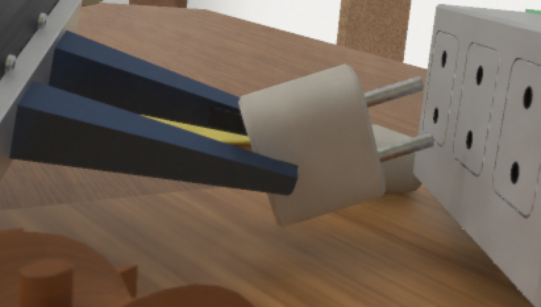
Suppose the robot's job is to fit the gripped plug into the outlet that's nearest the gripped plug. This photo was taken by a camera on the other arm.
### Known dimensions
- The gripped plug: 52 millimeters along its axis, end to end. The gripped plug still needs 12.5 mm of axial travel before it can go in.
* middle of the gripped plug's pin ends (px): (427, 111)
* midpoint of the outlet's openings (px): (474, 108)
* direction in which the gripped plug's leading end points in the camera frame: [0.95, -0.30, 0.01]
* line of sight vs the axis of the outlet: 71°
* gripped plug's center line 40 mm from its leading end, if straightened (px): (293, 101)
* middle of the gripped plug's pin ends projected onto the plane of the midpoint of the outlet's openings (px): (468, 114)
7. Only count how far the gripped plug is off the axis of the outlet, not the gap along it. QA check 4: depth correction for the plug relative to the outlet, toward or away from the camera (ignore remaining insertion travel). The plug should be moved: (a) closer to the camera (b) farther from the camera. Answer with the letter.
a
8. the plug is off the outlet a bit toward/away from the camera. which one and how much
away, 4.9 mm
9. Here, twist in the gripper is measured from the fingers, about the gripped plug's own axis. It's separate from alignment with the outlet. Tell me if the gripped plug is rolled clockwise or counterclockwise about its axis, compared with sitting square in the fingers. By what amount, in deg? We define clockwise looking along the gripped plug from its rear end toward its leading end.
clockwise, 2°
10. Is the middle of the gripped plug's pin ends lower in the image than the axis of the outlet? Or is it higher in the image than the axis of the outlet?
lower
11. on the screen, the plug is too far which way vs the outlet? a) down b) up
a
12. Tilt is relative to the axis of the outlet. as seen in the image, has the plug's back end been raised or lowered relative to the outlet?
it's been lowered.
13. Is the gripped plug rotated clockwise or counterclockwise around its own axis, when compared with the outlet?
clockwise
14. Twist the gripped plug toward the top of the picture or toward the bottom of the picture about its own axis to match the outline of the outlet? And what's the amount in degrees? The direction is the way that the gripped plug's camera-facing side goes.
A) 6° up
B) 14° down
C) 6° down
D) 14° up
D
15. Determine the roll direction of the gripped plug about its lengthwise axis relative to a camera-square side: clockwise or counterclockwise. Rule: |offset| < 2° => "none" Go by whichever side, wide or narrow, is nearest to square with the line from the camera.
clockwise
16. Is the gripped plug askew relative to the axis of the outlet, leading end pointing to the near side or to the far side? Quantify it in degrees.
near side, 4°
